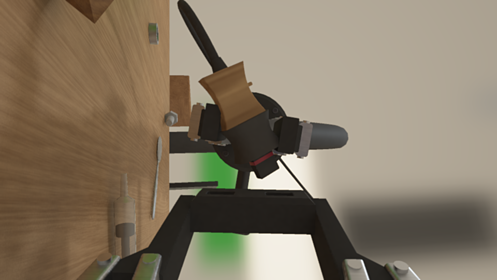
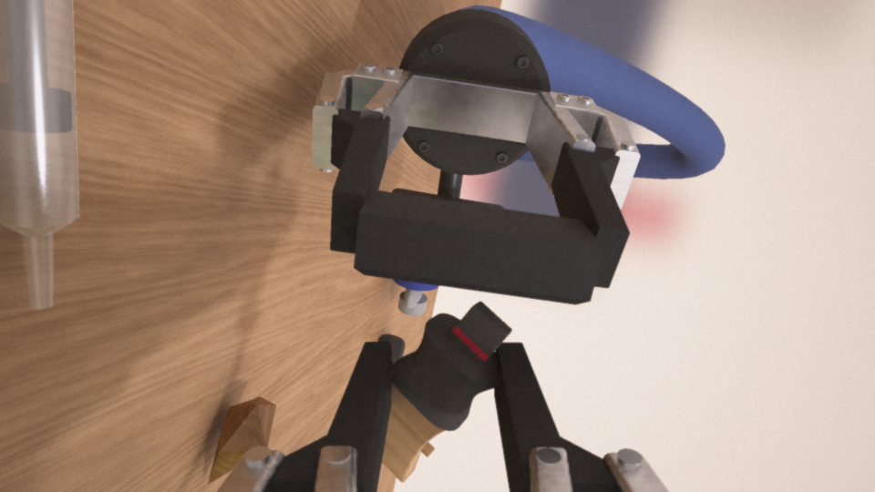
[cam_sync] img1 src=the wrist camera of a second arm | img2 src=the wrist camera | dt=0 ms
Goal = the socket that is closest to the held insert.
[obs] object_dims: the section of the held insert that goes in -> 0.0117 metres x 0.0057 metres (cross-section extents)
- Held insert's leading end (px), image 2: [493, 317]
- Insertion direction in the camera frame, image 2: [0.14, -0.94, -0.32]
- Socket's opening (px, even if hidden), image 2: [517, 281]
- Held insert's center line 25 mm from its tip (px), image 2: [439, 380]
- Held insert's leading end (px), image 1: [268, 173]

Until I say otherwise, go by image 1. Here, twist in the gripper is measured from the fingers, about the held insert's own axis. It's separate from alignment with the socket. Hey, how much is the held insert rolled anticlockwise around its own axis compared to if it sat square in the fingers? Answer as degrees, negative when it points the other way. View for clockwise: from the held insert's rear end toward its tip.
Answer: 29

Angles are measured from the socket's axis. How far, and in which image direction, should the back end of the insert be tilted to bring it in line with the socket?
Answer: 25° to the right

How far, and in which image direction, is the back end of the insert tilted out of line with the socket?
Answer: 25° to the left
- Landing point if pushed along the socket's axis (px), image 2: [499, 285]
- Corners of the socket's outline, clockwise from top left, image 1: [265, 191], [292, 192], [294, 195], [266, 195]

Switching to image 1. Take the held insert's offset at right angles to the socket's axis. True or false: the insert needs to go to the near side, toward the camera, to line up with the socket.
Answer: True

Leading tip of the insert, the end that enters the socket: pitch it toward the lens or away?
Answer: Toward the lens

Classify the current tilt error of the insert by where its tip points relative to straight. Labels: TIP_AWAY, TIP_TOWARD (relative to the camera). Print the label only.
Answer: TIP_AWAY
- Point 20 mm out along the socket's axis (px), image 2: [503, 348]
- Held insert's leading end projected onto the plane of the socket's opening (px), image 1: [268, 191]
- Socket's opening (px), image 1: [279, 193]
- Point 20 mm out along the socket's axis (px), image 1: [280, 152]

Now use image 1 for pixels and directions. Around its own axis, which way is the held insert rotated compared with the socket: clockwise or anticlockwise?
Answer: Anticlockwise
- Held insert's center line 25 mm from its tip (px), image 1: [247, 128]

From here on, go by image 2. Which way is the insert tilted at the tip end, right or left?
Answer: Right

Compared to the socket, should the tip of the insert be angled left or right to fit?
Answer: Left.
